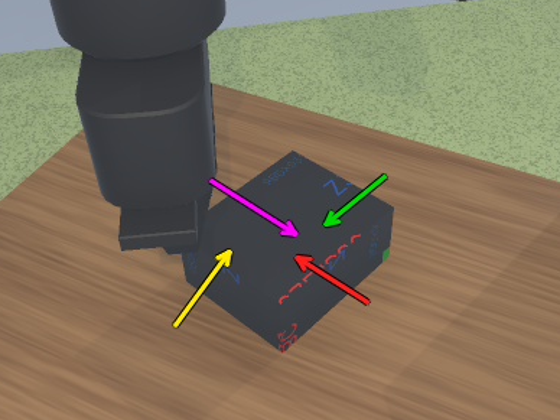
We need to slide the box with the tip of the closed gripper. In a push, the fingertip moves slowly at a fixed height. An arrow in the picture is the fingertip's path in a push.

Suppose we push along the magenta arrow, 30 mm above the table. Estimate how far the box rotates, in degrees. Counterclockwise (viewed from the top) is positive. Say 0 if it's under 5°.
0
